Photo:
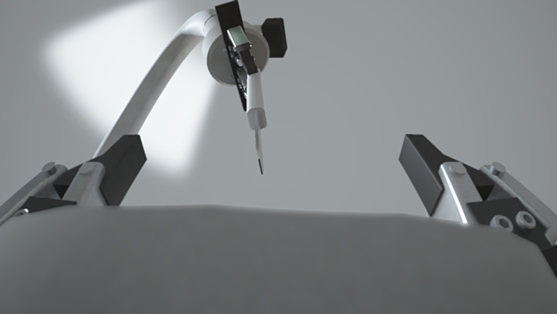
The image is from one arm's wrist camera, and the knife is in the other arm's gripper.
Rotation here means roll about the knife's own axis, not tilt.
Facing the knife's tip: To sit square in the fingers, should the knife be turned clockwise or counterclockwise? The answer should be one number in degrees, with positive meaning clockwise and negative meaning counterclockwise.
-2.0
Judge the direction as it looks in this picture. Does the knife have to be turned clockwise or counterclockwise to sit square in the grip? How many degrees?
2.0° counterclockwise
